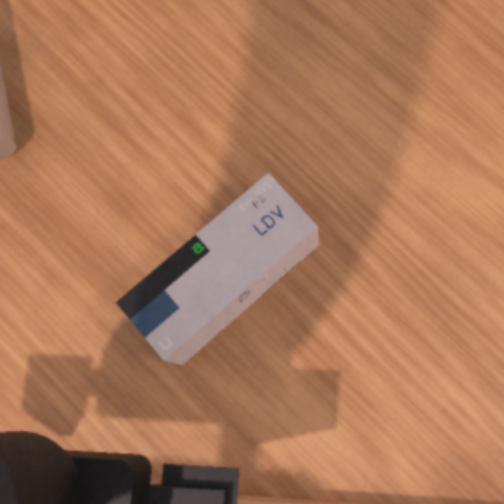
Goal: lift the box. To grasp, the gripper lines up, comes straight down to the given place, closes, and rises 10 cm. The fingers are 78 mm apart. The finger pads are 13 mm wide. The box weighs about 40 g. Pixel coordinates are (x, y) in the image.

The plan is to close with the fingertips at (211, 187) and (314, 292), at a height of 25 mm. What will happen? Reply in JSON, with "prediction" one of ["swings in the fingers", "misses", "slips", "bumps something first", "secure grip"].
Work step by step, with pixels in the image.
Way in: clear.
The fingers overlap it by 19 mm from their tips.
Width at the pads: 36 mm
Once gripped, the pads press on it head-on.
Weight: about 40 g
Center of mass: (224, 271), 25 mm horizontally from the middle of where it's gripped
The pads can hold that.
Answer: {"prediction": "secure grip"}
